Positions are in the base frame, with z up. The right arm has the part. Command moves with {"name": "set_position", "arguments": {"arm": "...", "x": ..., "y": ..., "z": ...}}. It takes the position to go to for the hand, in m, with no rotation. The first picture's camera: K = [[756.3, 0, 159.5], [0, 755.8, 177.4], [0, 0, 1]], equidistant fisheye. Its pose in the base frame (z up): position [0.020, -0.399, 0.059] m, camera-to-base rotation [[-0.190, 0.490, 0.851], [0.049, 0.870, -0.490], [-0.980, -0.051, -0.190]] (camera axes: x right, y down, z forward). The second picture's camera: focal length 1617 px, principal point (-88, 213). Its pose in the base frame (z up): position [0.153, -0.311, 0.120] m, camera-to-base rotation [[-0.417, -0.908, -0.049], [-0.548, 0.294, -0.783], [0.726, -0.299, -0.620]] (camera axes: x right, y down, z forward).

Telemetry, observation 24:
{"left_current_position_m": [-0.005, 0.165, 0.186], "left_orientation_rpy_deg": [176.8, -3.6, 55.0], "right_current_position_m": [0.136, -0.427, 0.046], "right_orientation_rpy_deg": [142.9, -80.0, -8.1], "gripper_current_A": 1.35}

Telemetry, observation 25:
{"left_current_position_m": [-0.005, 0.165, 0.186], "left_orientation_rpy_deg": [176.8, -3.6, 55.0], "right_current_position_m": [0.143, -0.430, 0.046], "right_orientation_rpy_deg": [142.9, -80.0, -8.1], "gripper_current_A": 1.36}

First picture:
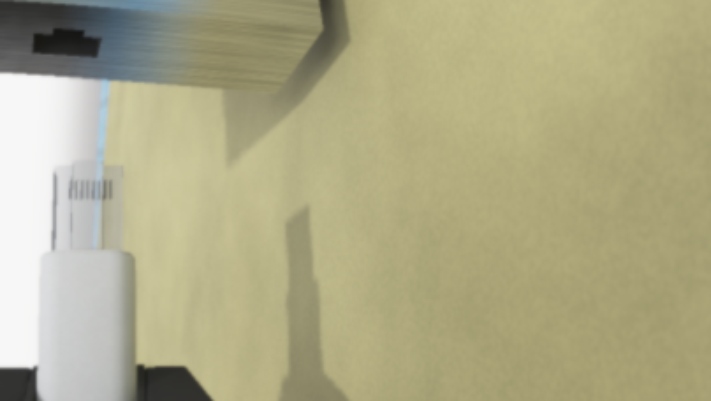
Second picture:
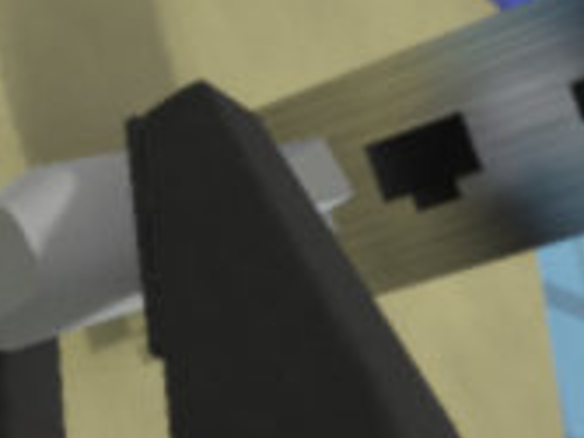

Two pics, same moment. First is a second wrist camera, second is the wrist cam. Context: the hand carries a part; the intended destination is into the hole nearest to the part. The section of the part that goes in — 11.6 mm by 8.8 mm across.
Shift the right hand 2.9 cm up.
{"name": "set_position", "arguments": {"arm": "right", "x": 0.143, "y": -0.430, "z": 0.075}}
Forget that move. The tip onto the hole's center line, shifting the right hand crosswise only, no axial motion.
{"name": "set_position", "arguments": {"arm": "right", "x": 0.142, "y": -0.430, "z": 0.051}}
